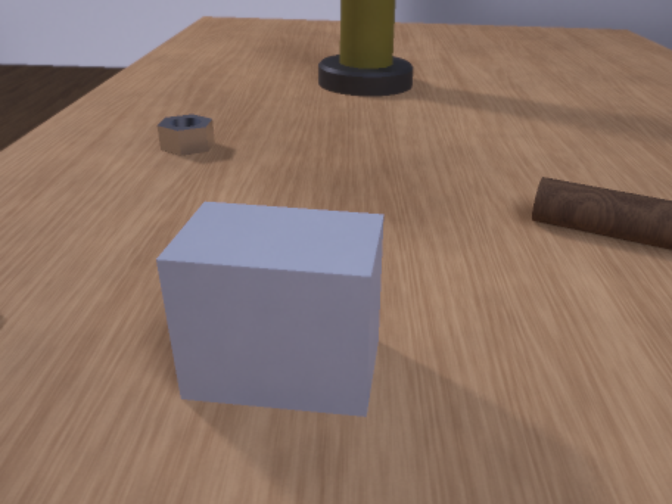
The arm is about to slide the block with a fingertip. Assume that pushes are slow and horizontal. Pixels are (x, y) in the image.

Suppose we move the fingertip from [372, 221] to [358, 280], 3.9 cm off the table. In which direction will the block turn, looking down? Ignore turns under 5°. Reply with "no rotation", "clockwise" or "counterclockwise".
clockwise
